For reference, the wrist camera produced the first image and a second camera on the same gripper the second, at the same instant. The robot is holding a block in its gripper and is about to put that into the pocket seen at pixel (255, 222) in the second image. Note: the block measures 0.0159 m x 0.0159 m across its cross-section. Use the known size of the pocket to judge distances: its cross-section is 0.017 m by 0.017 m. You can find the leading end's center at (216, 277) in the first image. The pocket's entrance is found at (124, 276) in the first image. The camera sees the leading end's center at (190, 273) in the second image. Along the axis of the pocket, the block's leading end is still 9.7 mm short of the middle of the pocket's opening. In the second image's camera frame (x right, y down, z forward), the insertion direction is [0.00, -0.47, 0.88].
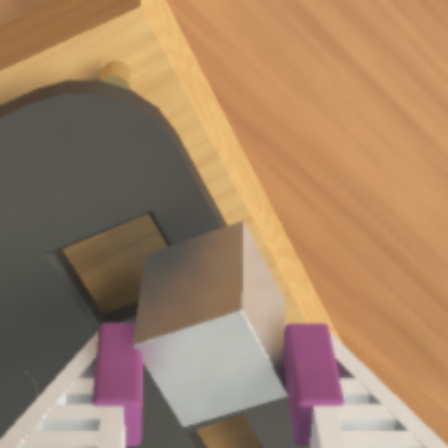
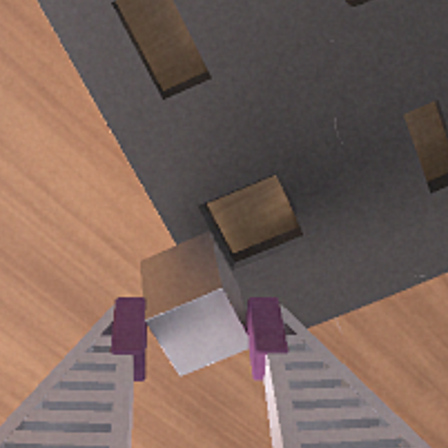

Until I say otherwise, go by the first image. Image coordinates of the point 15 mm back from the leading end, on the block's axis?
(212, 342)
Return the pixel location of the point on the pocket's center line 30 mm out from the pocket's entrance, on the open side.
(116, 403)
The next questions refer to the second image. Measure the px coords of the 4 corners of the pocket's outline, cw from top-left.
(203, 207), (276, 177), (304, 237), (234, 265)
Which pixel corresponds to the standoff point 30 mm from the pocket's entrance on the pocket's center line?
(270, 306)
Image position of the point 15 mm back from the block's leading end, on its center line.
(197, 315)
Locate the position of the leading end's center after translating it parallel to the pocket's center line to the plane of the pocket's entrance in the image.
(189, 248)
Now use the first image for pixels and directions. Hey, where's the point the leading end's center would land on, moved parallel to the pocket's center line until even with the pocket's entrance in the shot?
(213, 241)
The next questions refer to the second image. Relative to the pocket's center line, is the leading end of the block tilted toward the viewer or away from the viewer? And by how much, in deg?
Away, 1°
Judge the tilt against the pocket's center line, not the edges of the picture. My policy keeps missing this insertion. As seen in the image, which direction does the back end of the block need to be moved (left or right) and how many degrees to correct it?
Left, 4 degrees
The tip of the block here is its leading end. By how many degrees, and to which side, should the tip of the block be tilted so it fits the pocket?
4° to the right
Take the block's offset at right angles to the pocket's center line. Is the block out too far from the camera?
Yes
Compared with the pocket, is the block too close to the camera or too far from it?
Too far
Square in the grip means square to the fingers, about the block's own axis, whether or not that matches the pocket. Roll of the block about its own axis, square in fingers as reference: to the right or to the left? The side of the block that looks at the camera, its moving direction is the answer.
Left
